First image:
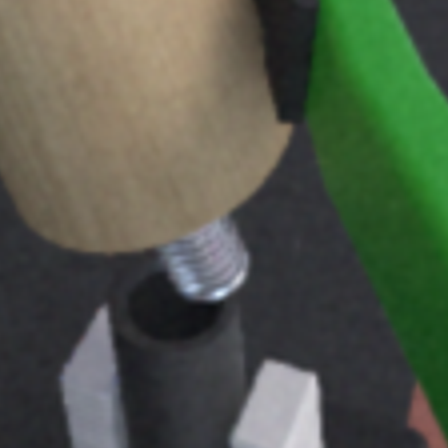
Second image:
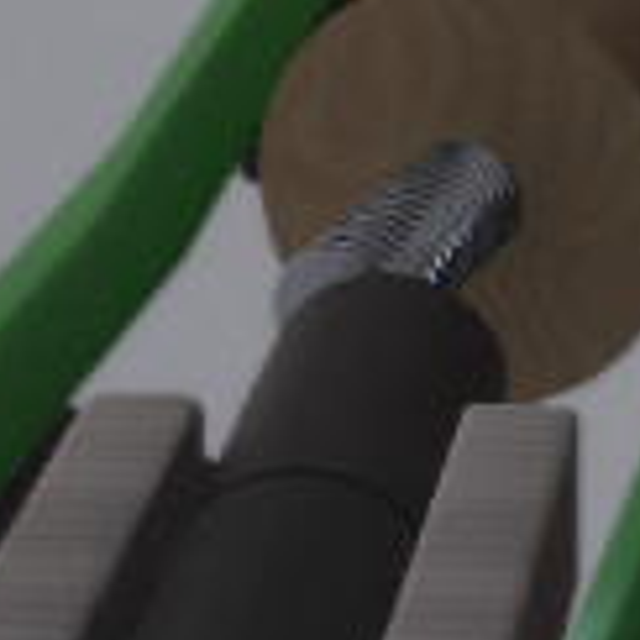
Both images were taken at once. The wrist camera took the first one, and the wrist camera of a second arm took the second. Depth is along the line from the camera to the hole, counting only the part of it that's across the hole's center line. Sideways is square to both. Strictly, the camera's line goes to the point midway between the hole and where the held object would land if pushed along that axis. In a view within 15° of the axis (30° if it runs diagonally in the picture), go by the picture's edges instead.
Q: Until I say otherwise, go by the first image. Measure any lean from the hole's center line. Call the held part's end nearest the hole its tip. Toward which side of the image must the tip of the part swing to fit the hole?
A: Left

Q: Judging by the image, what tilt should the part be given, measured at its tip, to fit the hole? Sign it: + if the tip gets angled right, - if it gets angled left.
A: -14°

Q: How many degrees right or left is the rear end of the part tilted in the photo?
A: 14° left.

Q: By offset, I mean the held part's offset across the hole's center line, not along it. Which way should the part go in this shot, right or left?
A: It should go left.
